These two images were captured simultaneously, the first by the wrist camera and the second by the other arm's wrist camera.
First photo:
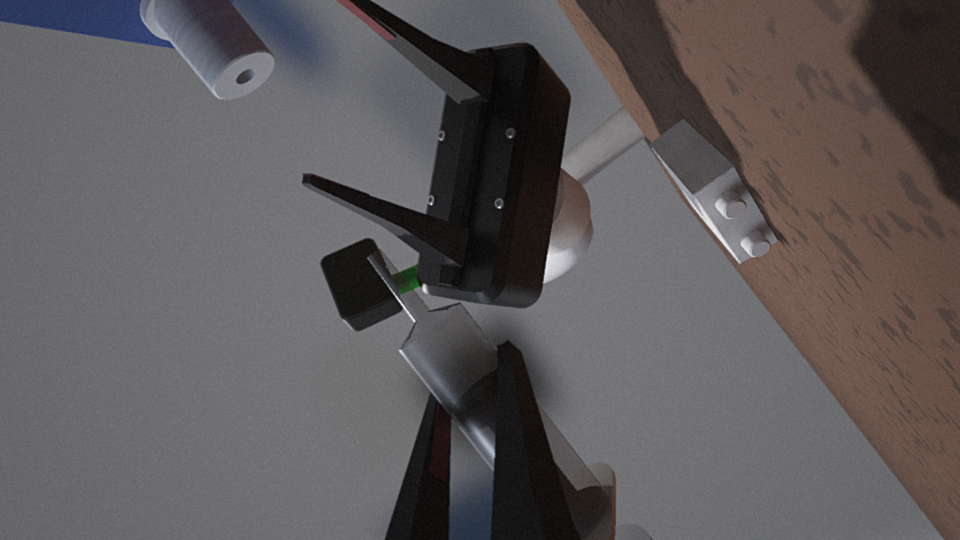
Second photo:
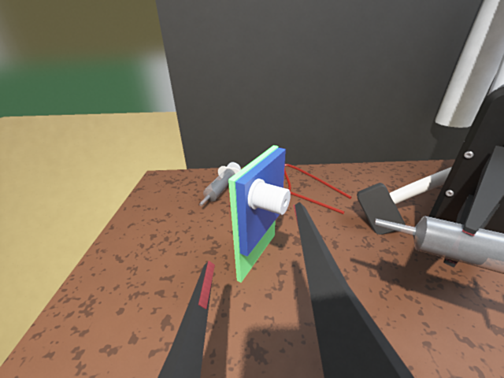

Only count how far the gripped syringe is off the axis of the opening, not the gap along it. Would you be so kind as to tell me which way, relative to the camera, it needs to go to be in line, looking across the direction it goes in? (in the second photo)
Toward the camera

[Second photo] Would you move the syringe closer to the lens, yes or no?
Yes

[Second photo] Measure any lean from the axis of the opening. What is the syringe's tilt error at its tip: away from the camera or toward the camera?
The tip is off by 3° toward the camera.

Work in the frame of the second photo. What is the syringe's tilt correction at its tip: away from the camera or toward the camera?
The tip needs 3° away from the camera.

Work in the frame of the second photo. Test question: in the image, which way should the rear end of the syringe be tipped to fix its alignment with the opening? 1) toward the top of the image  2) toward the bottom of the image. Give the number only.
2

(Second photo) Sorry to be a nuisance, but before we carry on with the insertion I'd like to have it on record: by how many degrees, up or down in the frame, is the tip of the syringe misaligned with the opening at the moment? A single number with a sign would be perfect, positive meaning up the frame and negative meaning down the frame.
-2°

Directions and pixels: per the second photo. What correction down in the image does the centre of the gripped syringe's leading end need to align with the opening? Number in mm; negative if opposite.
3.9

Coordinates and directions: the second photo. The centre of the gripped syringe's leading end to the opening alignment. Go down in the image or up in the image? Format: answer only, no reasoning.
Down
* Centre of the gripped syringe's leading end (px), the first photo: [373, 253]
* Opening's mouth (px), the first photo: [245, 76]
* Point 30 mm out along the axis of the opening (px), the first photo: [324, 172]
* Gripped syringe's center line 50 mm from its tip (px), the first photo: [496, 411]
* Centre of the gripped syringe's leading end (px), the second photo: [375, 221]
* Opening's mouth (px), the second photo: [285, 202]
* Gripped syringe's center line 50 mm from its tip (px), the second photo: [484, 249]
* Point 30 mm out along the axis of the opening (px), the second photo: [330, 215]
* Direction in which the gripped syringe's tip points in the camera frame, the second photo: [-0.89, -0.22, 0.39]
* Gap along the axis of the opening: 54.2 mm
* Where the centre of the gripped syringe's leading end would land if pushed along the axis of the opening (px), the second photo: [289, 197]
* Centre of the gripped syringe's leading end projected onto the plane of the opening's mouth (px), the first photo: [227, 75]

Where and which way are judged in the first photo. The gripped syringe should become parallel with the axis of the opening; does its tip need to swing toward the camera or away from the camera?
Toward

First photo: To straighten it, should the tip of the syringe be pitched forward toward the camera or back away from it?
The tip should be pitched forward toward the camera.

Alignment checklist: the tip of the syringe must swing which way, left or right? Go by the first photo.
left

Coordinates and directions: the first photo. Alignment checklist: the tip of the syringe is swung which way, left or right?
right
